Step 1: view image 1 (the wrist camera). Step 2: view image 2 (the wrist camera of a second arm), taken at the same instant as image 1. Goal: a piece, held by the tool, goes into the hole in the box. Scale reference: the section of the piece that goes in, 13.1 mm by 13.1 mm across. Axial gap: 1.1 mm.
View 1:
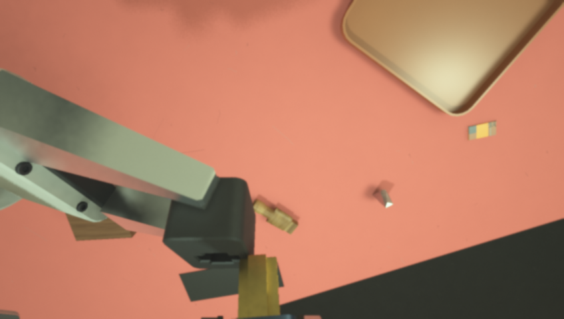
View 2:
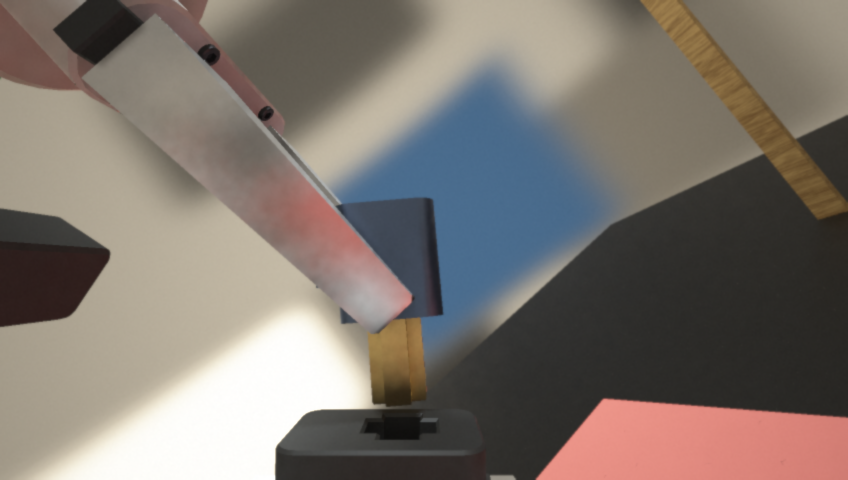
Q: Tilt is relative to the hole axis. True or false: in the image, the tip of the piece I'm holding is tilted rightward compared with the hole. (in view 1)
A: False
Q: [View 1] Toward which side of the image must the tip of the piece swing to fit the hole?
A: Right
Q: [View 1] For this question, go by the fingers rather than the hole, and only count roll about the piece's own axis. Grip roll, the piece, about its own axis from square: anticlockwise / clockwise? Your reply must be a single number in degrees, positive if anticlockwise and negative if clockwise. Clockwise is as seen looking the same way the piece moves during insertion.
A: 0
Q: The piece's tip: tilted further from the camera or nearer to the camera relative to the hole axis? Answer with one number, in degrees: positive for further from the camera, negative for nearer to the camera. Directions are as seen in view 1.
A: 5
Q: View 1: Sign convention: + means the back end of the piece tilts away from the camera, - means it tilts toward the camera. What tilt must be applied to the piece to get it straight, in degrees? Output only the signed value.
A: +5
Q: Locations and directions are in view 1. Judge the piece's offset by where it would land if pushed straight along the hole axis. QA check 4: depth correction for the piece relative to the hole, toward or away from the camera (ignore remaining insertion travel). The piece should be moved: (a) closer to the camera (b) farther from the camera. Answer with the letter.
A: b
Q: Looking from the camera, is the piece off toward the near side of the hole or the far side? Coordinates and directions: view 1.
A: Near side
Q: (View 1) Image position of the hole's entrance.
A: (218, 258)
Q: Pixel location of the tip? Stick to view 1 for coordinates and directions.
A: (258, 260)
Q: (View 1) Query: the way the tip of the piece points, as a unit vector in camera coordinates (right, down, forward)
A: [-0.07, -0.79, 0.61]
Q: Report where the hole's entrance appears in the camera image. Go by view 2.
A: (401, 425)
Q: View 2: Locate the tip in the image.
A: (400, 399)
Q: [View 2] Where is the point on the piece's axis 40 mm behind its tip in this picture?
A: (388, 239)
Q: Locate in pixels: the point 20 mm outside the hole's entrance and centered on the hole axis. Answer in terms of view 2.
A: (401, 329)
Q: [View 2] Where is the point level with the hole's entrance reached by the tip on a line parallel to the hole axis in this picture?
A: (400, 404)
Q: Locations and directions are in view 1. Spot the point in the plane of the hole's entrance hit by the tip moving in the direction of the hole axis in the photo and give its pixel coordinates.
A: (258, 257)
